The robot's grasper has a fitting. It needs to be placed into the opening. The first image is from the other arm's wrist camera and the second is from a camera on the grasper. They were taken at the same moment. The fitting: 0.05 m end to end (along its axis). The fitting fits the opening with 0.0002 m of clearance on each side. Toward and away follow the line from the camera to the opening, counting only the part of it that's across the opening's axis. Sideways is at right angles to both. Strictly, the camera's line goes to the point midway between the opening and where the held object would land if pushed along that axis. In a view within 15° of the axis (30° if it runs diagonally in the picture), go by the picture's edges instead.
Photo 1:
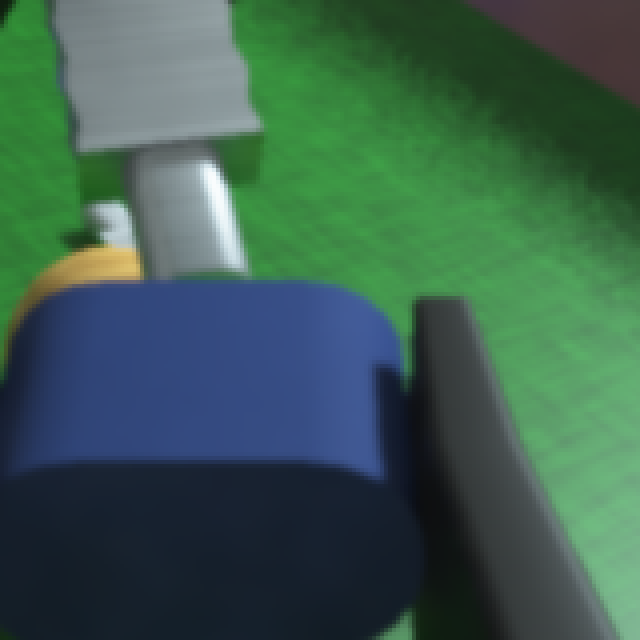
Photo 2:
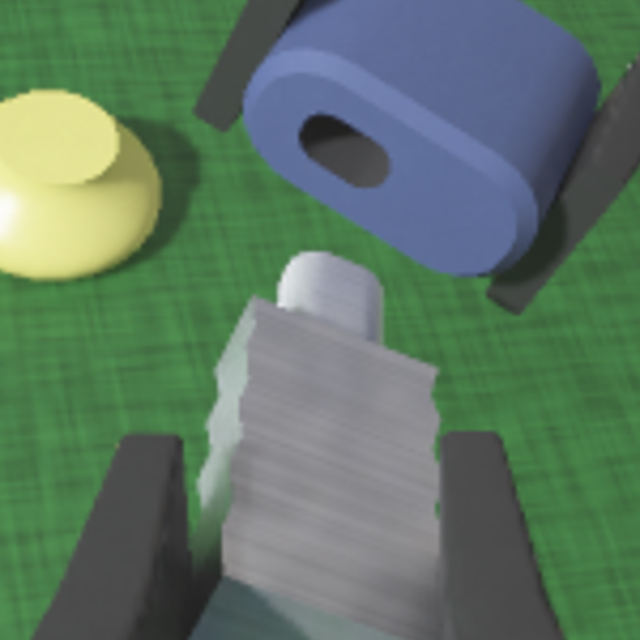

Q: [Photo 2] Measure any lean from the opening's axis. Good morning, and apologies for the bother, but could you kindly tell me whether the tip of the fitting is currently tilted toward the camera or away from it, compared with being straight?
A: Away
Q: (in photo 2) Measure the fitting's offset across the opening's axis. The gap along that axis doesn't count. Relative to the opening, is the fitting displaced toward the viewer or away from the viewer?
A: Away from the viewer
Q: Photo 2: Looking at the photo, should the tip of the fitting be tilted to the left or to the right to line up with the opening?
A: To the right.
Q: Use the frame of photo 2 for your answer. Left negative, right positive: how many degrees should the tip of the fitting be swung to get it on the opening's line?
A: 13°
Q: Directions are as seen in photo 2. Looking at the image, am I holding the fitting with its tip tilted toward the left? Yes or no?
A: Yes
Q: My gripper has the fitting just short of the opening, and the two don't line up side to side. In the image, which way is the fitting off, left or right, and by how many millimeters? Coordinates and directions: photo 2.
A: Right, 5.7 mm
